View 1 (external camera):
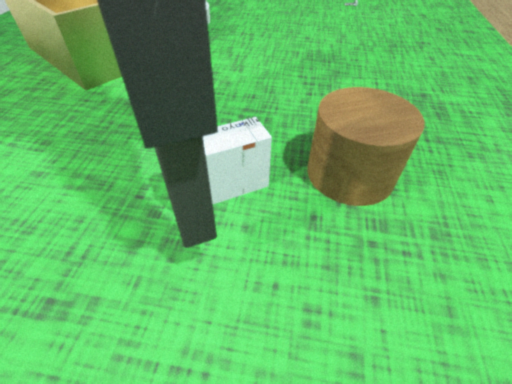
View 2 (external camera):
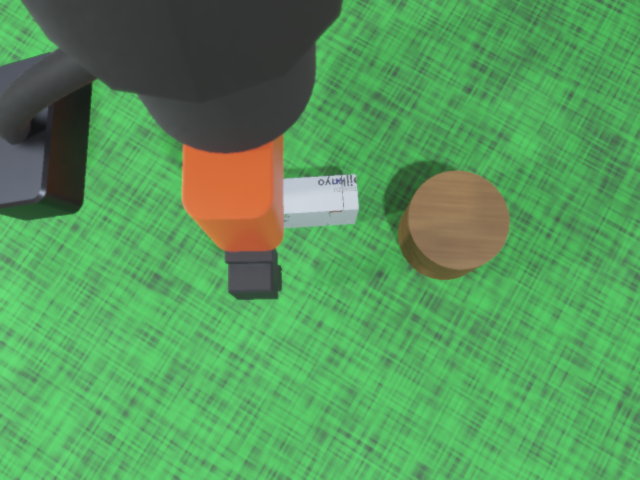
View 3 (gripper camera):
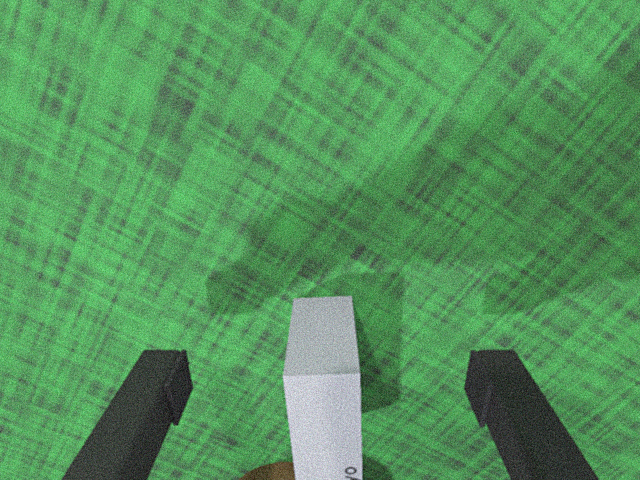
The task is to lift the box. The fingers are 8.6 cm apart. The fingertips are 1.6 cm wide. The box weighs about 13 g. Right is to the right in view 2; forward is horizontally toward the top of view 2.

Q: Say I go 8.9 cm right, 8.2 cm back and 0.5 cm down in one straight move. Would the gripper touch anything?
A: Yes
